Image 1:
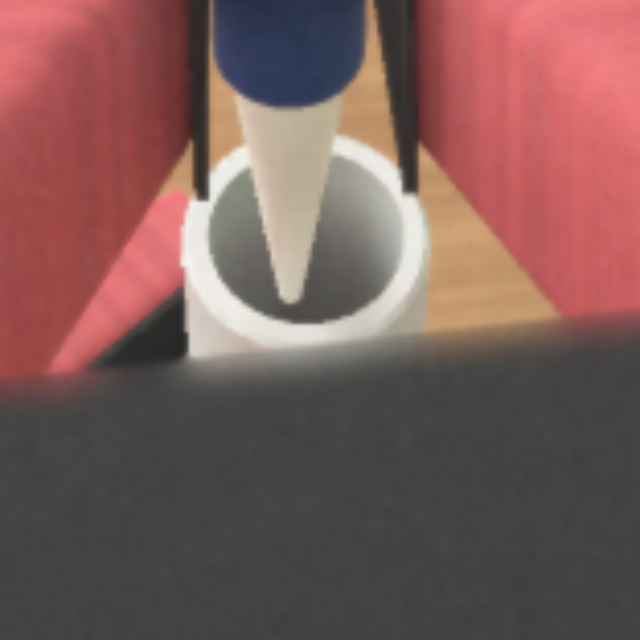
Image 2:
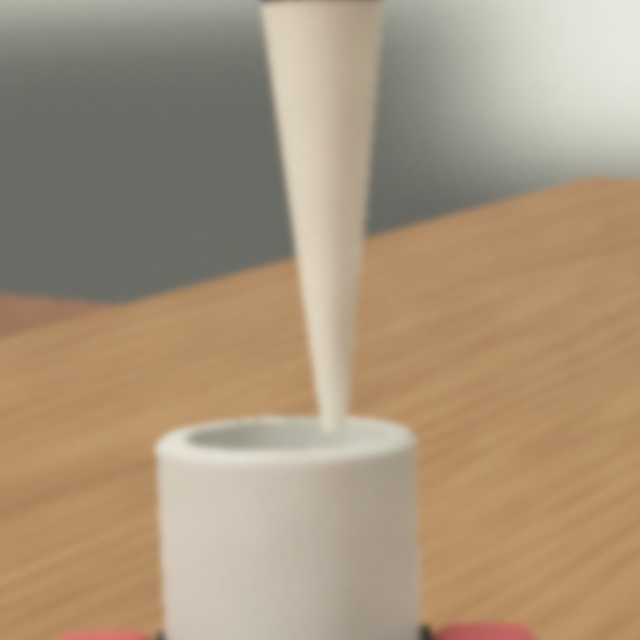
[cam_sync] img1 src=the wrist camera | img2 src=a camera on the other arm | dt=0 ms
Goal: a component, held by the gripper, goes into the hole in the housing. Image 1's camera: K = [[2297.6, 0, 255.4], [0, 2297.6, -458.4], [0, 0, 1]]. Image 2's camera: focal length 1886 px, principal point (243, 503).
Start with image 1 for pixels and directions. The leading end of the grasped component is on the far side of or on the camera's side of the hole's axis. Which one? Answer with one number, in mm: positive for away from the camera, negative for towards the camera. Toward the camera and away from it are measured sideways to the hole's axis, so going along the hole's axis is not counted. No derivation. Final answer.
-4.6
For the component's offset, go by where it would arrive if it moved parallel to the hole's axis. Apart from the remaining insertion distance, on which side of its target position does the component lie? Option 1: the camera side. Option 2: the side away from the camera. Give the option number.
1
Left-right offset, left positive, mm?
1.0 mm
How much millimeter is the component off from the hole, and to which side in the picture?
1.0 mm to the left
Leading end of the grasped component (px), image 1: (290, 292)
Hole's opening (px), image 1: (306, 234)
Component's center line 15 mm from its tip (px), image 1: (289, 153)
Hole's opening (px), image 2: (286, 435)
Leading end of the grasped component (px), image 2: (334, 429)
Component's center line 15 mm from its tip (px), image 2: (327, 171)
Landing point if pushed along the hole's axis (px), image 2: (334, 443)
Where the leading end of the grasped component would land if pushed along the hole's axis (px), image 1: (290, 299)
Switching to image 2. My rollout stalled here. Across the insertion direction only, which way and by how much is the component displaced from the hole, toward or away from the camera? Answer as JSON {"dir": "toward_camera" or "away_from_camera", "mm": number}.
{"dir": "toward_camera", "mm": 3.7}
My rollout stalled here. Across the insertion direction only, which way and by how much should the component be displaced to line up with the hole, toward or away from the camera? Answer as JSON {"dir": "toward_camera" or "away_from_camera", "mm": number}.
{"dir": "away_from_camera", "mm": 3.7}
